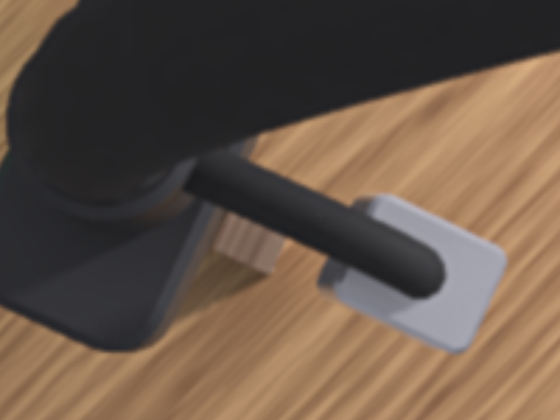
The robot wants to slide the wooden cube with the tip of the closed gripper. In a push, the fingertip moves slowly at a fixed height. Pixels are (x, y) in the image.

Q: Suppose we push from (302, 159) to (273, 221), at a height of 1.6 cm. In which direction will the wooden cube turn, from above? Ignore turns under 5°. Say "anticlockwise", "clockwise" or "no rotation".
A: clockwise
